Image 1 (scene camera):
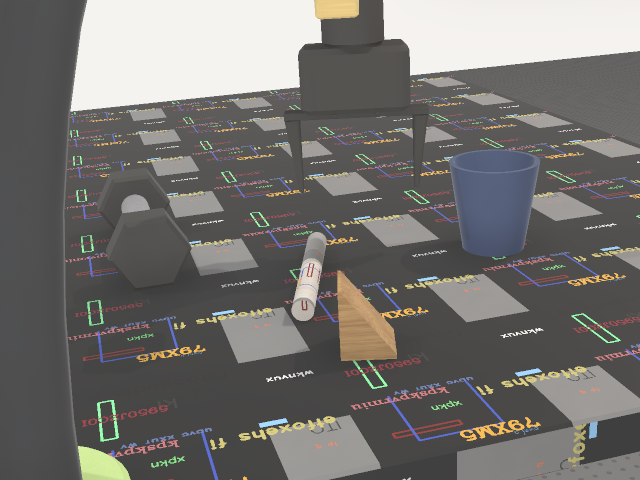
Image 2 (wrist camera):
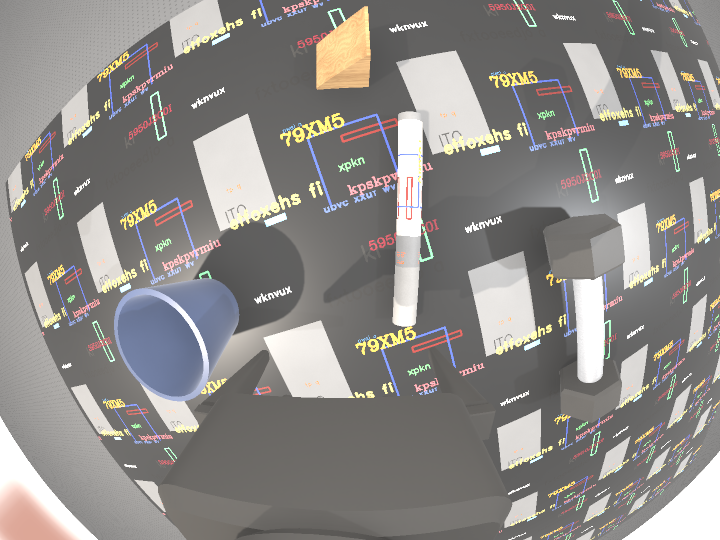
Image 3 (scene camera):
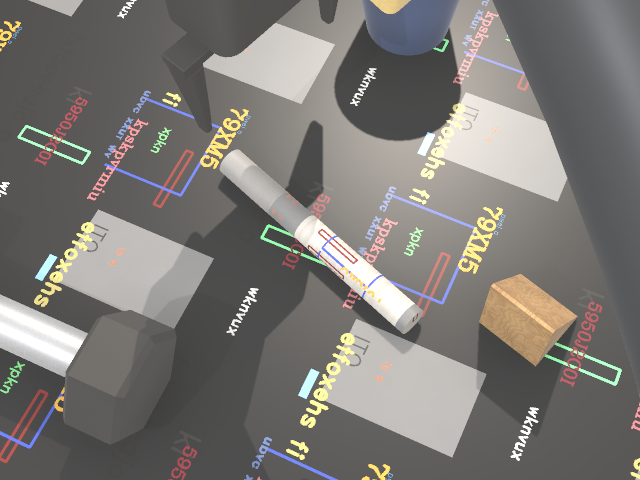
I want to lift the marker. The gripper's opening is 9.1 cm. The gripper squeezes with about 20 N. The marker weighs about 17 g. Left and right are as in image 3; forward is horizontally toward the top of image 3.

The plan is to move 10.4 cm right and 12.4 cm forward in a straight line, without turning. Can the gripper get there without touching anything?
No.
